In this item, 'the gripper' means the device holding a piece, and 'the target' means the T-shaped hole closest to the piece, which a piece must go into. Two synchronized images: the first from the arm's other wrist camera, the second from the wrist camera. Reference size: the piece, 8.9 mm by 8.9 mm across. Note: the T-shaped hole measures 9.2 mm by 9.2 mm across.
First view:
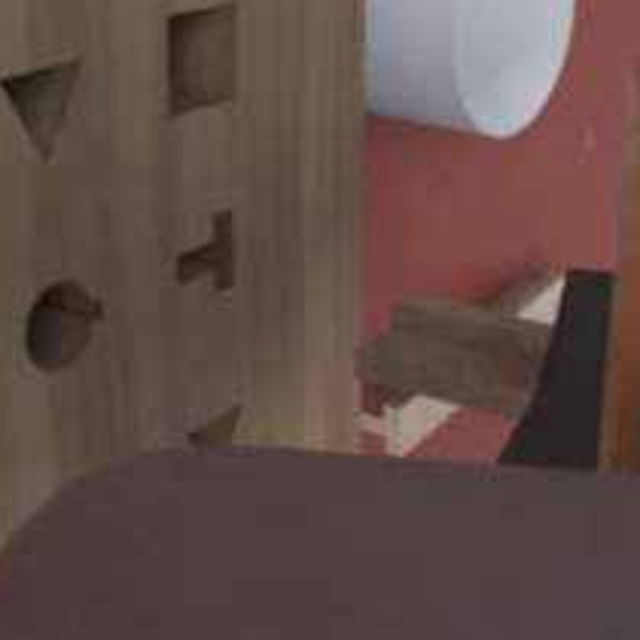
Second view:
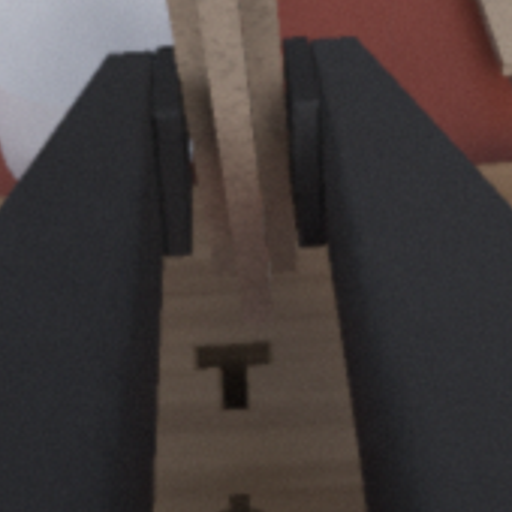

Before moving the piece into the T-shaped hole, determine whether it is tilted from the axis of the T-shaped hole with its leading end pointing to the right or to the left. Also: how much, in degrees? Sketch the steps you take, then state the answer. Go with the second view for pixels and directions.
Leading end at (257, 287)
30 mm back along its center line: (235, 116)
If it were straight, that would be at (248, 115)
The difference has a component of 12.9 px to the left
At about 11.37 px/mm, that's 12.9 / 11.37 = 1.1 mm
Its rear end leans asin(1.1 / 30) = 2° that way, so its leading end points to the right
Final answer: 2 deg right
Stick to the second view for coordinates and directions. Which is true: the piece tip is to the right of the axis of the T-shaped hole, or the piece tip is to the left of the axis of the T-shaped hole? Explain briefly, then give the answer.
Leading end at (257, 287), T-shaped hole at (233, 374)
Gap along the axis ≈ 23.8 mm
Pushed straight in, it lands at (261, 384)
Its miss has a component of 26.9 px to the right
Scale that way ≈ 8.18 px/mm
Offset = 26.9 / 8.18 = 3.3 mm
Final answer: right
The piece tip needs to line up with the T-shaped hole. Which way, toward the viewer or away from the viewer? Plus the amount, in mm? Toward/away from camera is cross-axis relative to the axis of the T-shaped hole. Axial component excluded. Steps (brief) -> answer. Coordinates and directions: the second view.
The second view: leading end at (257, 287), T-shaped hole at (233, 374)
The first view: leading end at (381, 347), T-shaped hole at (208, 260)
Let g be the gap along the axis, d the offset away from the second view's camera, and s the offset to the right in the second view
s ≈ 3.3 mm
In the second view it looks 9.1 mm out along the axis: 0.44 g + 0.9 d - 0.02 s = 9.1
In the first view it looks 18.6 mm out along the axis: 0.78 g + 0.56 d + 0.29 s = 18.6
Solving: g = 23.6 mm, d = -1.3 mm
Final answer: 1.3 mm away
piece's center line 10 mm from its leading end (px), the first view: (469, 369)
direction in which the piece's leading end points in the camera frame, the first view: [-0.88, -0.19, 0.43]
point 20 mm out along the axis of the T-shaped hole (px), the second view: (227, 294)
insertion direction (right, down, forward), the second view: [0.10, 0.66, 0.74]
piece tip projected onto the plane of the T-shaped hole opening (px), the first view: (199, 293)
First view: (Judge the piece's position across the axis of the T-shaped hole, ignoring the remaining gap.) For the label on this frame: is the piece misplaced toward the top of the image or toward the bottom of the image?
Bottom
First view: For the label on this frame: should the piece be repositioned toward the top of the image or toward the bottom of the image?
Top
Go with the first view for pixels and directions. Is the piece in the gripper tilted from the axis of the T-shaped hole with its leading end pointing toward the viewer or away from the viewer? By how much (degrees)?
1 deg away
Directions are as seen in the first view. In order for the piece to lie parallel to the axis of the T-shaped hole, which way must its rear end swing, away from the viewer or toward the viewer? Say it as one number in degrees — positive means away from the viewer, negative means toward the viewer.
1
